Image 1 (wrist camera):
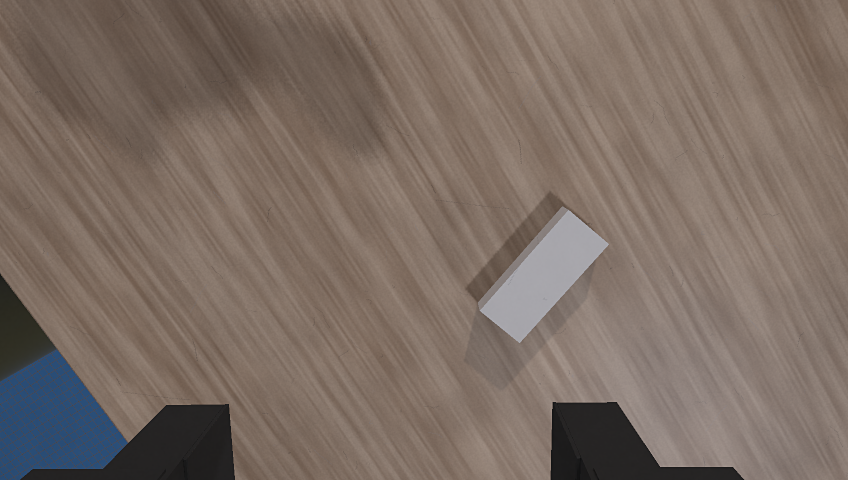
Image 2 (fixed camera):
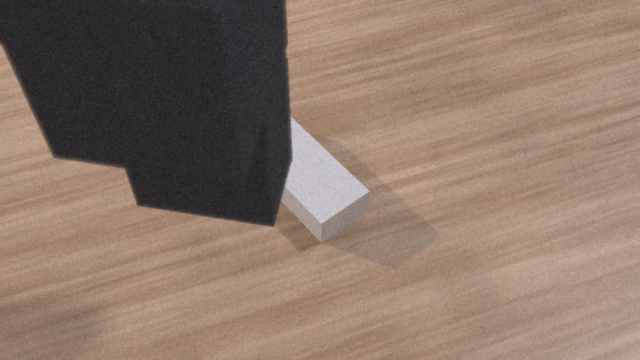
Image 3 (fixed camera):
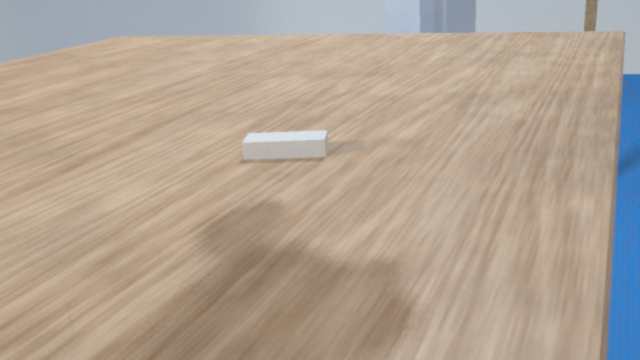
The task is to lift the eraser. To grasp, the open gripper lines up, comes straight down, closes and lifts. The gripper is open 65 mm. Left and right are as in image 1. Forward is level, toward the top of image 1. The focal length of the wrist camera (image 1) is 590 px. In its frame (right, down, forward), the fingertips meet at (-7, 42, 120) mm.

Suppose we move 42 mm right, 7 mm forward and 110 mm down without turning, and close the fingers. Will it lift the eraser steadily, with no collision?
Yes

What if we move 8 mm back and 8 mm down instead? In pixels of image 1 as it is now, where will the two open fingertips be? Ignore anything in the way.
(246, 462) and (543, 461)

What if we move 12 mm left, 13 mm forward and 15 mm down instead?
(198, 361) and (484, 358)
